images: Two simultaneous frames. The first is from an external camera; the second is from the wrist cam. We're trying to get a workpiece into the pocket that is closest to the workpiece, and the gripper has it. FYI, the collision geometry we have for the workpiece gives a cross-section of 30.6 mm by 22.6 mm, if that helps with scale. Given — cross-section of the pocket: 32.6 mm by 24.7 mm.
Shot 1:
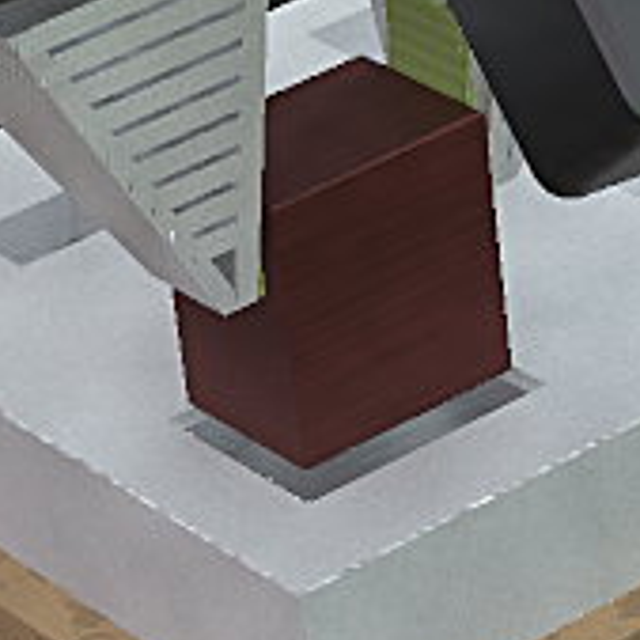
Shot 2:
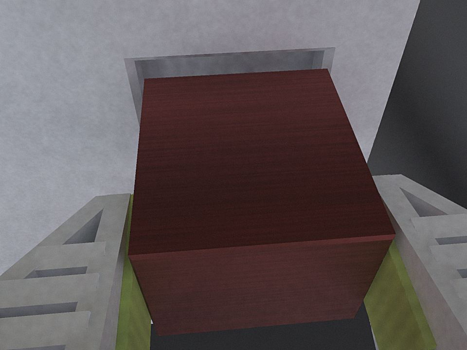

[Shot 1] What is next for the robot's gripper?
It's lined up and straight, so push it straight in.
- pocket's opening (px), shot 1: [357, 402]
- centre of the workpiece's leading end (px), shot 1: [350, 388]
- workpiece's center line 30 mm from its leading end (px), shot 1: [322, 162]
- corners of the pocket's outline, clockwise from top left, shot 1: [183, 419], [401, 314], [531, 384], [311, 494]
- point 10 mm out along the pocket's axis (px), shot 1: [348, 328]
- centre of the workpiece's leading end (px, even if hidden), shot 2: [236, 123]
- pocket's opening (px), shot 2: [232, 116]
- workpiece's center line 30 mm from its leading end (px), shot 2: [256, 264]
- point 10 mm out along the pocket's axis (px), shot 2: [236, 153]
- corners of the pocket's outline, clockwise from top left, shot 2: [133, 65], [326, 54], [308, 156], [155, 166]
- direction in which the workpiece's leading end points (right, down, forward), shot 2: [-0.09, -0.74, 0.67]
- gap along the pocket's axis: 0.002 m
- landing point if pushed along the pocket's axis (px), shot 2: [235, 116]
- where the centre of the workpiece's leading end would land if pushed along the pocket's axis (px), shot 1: [352, 404]
